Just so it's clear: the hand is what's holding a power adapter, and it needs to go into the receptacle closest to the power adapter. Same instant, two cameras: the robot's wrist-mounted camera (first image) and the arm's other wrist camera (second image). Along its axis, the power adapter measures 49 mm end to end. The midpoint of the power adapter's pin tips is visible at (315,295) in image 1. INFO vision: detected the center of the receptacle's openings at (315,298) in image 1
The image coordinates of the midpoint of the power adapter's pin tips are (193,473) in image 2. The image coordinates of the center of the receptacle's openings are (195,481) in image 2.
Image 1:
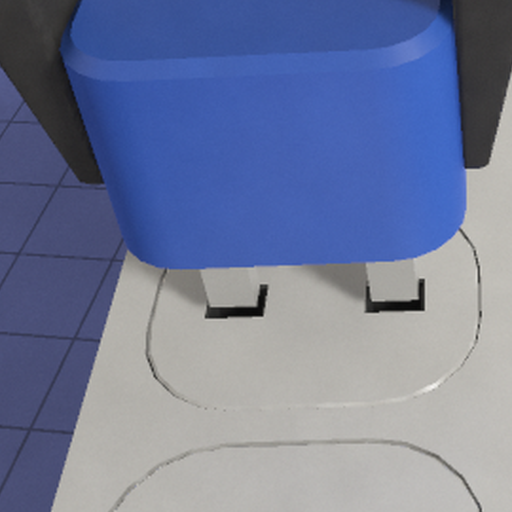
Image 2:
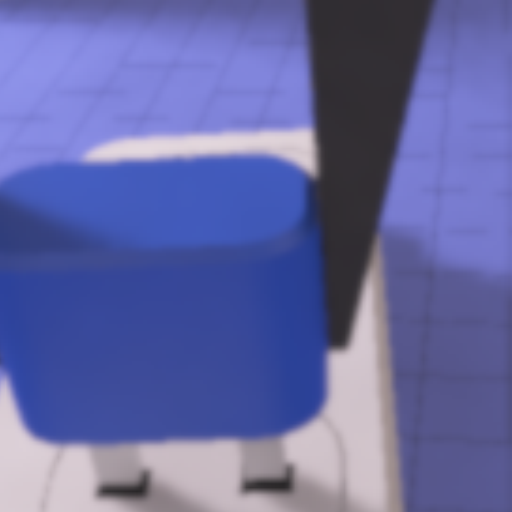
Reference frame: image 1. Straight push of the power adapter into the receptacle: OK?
Yes. It's lined up and straight, so guide it straight in.

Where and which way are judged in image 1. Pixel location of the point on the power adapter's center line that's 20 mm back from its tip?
(295,188)

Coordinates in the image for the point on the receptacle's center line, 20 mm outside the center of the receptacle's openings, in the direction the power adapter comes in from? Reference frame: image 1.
(295,193)

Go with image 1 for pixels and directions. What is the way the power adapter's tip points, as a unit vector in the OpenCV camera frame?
[0.06, 0.77, 0.64]

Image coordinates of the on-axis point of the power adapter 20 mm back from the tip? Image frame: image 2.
(174,375)

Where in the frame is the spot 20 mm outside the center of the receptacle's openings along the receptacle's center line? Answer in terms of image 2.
(177,383)

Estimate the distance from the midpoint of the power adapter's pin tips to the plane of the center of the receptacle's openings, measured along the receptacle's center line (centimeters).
0.12

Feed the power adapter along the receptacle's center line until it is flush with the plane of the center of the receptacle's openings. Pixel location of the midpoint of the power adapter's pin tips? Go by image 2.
(194,479)

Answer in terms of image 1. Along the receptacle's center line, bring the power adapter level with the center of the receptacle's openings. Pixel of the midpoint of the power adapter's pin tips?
(316,300)
